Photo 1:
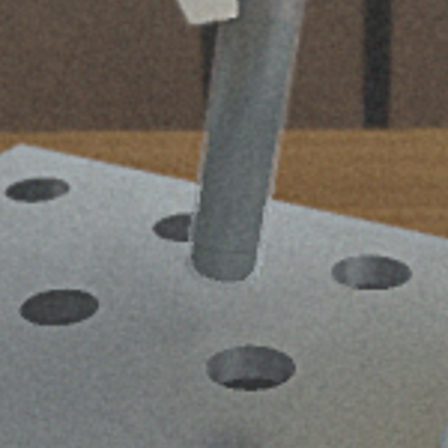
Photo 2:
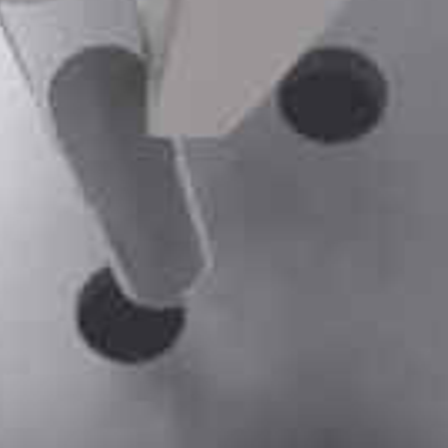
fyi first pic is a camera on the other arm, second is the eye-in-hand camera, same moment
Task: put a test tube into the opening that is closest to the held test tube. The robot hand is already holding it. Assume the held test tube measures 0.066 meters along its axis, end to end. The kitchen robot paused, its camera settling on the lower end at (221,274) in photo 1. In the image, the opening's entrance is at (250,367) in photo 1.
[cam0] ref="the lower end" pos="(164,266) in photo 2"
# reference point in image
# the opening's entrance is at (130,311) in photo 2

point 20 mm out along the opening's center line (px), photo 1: (247,243)
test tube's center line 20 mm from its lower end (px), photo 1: (241,142)
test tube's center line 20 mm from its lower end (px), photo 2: (132,181)
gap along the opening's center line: 1.5 cm
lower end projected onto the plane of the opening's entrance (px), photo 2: (162,318)
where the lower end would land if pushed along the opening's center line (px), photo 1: (224,366)
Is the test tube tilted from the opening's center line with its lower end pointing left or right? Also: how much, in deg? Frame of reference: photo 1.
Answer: 10° left
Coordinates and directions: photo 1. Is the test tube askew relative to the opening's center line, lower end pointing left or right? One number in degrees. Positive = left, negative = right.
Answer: 10
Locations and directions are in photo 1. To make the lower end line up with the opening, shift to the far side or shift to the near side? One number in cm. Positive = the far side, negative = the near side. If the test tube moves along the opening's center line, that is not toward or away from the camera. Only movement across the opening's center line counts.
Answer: 0.0
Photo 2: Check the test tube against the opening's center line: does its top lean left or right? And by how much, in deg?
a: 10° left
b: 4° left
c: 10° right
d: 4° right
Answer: a
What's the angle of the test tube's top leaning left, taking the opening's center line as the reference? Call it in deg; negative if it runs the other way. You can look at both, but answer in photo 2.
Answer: 10
